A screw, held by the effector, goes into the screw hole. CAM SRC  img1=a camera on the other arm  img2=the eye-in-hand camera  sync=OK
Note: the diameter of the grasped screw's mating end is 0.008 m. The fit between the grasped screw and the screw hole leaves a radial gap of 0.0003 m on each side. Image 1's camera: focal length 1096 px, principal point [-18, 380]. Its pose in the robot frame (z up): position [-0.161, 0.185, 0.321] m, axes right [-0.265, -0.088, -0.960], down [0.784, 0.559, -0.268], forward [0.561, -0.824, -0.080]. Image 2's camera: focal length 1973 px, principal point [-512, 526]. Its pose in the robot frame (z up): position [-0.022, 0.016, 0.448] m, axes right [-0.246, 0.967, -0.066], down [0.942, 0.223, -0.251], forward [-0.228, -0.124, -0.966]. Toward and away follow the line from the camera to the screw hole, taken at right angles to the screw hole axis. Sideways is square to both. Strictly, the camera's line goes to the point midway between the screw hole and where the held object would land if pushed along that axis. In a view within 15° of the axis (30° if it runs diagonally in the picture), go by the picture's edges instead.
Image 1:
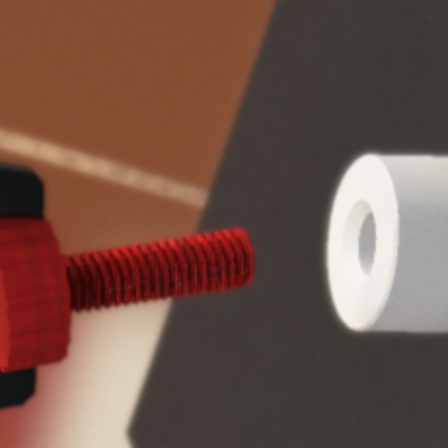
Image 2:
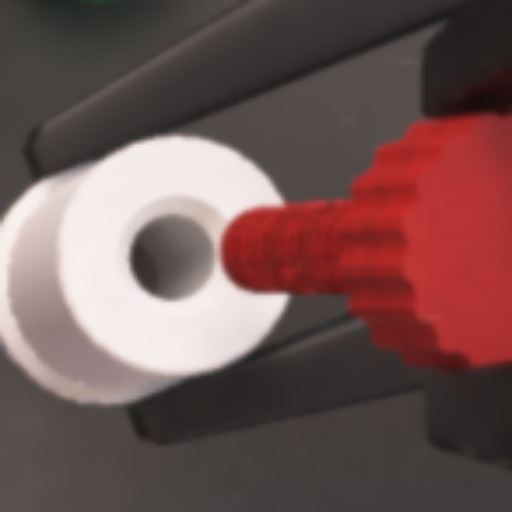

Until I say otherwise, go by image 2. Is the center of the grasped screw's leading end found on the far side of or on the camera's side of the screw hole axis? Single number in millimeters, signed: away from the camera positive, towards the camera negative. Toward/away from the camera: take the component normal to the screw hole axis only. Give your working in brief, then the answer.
Image 2: tip at [257, 250], screw hole at [177, 255]
Image 1: tip at [243, 257], screw hole at [358, 243]
Let g be the gap along the axis, d the offset away from image 2's camera, and s the offset downward in image 2
s ≈ 2.1 mm
In image 2 it looks 6.3 mm out along the axis: 0.35 g + 0.94 d - 0.01 s = 6.3
In image 1 it looks 14.2 mm out along the axis: 0.93 g - 0.36 d - 0.04 s = 14.2
Solving: g = 15.7 mm, d = 0.9 mm
Answer: 0.9

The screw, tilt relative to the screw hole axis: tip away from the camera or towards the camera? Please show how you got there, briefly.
Tip at [257, 250]
30 mm back along its center line: [484, 243]
If it were straight, that would be at [414, 194]
The difference has a component of 52.9 px away from the camera
At about 13.62 px/mm, that's 52.9 / 13.62 = 3.9 mm
Its back end leans asin(3.9 / 30) = 7° that way, so its tip points towards the camera
Answer: towards

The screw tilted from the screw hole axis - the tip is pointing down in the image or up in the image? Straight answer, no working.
up
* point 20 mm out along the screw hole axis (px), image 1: [209, 241]
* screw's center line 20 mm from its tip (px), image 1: [97, 280]
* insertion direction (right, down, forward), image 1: [1.00, 0.01, 0.05]
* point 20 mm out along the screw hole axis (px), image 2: [257, 224]
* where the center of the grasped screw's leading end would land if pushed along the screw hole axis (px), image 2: [194, 272]
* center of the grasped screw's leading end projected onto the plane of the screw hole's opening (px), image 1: [361, 259]

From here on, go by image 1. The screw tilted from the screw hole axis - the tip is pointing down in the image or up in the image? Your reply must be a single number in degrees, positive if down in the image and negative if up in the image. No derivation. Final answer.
-9

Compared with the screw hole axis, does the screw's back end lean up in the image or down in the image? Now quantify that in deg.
9° down
